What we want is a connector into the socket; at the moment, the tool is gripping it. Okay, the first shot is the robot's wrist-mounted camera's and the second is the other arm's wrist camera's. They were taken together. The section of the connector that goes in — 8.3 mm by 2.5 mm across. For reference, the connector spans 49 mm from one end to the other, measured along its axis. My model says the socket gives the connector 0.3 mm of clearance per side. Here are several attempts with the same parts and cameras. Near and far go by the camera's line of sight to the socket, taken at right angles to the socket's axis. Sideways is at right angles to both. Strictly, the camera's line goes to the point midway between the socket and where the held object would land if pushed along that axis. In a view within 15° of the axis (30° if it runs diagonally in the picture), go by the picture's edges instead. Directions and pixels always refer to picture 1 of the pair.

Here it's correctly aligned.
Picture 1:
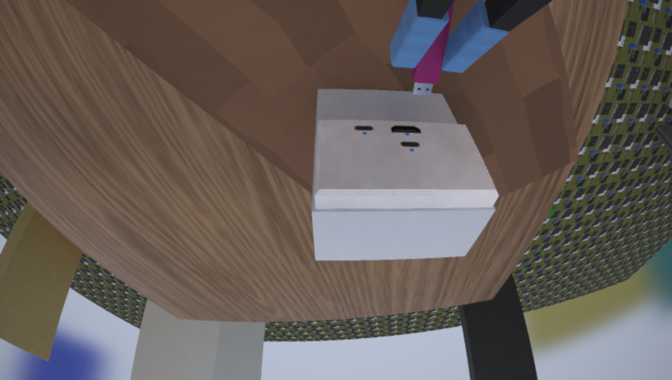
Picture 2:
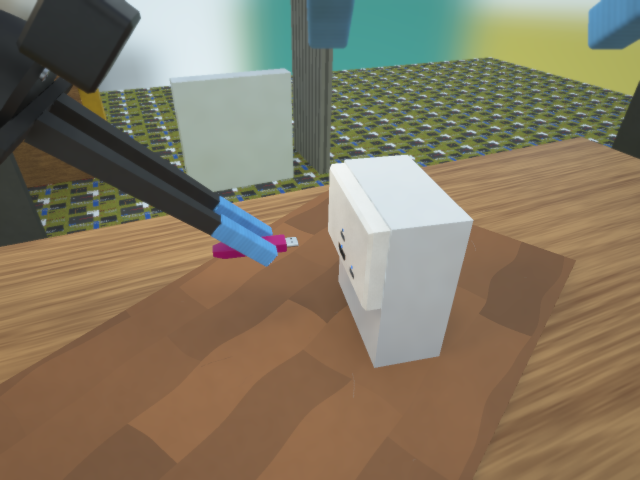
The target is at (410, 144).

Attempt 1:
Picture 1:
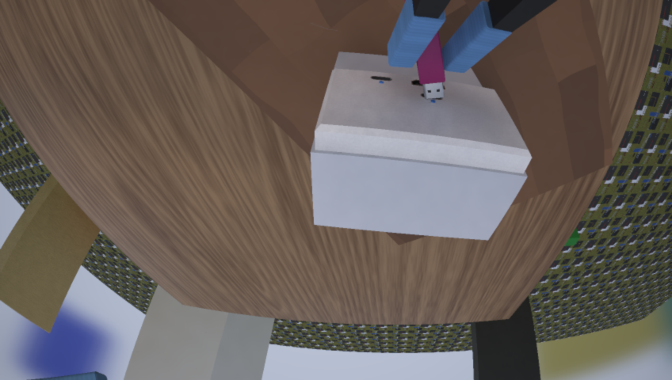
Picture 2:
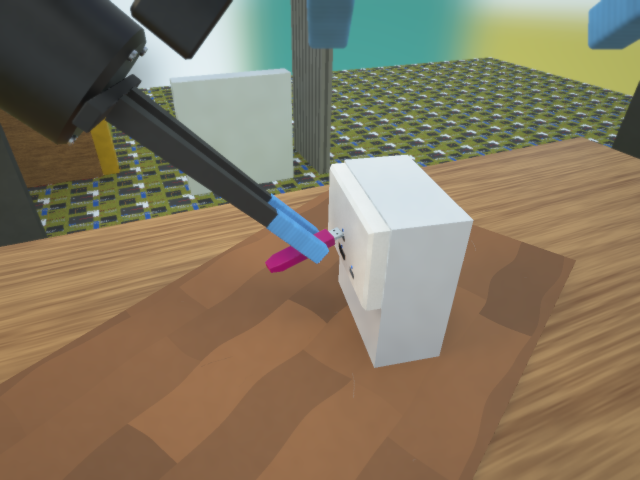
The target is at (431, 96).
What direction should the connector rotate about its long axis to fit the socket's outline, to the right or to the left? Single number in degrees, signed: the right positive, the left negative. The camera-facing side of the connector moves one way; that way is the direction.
5
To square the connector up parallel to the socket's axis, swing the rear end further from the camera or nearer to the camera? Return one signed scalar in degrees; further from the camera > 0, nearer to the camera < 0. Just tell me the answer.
-7
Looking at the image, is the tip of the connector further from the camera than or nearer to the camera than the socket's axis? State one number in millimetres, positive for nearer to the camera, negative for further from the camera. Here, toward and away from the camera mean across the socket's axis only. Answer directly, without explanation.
3
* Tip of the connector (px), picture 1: (434, 97)
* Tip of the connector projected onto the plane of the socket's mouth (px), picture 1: (433, 100)

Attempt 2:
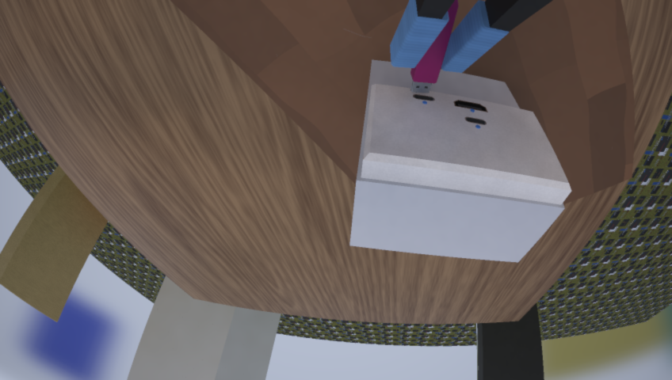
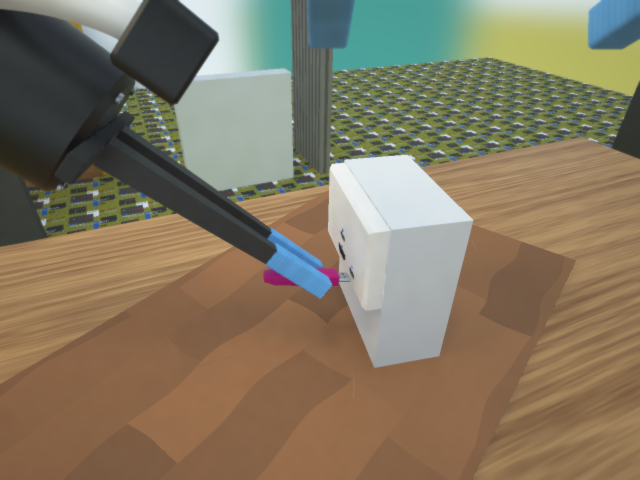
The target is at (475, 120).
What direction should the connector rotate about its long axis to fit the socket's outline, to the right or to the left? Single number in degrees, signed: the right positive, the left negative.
-9
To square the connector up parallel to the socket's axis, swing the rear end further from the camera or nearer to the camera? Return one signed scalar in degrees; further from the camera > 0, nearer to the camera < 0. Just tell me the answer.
8
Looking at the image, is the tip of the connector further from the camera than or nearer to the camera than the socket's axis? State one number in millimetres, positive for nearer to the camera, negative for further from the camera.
-6
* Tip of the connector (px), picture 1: (419, 91)
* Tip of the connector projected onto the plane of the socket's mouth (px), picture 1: (418, 95)
